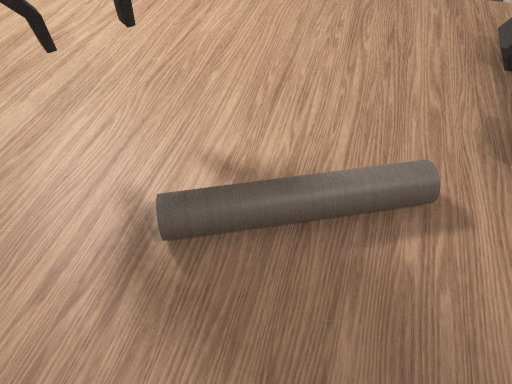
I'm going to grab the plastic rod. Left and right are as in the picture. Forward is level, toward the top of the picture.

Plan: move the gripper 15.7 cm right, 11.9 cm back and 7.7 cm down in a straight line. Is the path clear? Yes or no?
No
